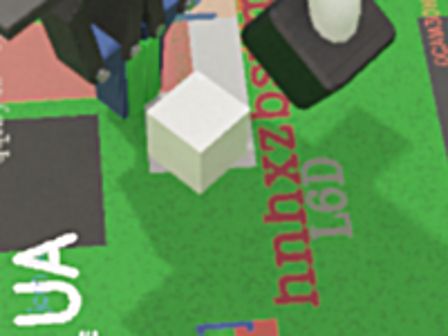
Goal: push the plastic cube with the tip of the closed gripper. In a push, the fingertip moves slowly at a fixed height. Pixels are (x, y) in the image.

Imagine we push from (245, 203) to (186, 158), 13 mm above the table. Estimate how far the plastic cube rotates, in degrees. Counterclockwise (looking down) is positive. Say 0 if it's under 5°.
-18
